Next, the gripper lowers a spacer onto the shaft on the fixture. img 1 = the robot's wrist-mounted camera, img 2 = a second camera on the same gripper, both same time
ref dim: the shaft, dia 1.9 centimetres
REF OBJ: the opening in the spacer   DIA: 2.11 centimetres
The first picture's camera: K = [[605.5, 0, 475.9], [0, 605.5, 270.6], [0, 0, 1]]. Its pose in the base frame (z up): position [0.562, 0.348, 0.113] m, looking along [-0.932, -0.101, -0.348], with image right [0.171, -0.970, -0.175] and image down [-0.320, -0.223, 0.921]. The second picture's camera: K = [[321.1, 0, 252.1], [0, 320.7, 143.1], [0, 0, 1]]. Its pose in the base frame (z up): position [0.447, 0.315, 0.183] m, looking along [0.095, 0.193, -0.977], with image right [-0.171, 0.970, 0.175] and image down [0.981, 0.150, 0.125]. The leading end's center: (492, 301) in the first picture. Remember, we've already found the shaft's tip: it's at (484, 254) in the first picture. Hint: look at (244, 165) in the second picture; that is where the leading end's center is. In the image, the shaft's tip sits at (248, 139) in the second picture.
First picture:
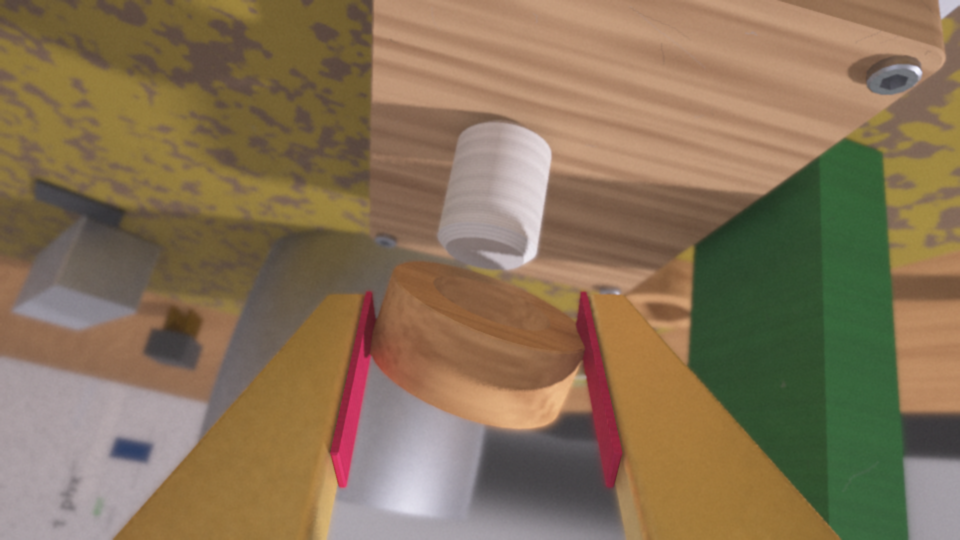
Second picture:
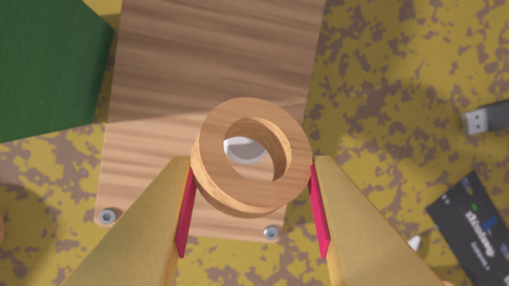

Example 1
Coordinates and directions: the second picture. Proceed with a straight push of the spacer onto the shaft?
No. Swing the spacer's tail end 11 degrees to the left and 32 degrees toward the bottom of the picture, pivoting on its leading end. Shift the spacer 3 mm to the right and 7 mm toward the top of the picture. Then slide it straight on.
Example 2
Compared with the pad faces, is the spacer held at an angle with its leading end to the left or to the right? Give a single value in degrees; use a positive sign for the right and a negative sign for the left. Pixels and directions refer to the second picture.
-20
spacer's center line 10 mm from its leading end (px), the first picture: (472, 353)
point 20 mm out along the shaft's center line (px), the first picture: (465, 357)
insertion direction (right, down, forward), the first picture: [0.18, -0.92, 0.35]
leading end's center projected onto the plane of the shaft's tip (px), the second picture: (239, 159)
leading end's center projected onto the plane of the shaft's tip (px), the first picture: (502, 241)
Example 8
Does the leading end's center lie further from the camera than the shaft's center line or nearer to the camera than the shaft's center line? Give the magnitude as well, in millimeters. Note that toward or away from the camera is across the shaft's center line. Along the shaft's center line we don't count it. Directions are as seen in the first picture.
nearer, 7 mm
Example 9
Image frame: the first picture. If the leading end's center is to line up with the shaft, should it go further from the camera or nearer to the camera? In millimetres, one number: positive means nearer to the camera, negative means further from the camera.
-7
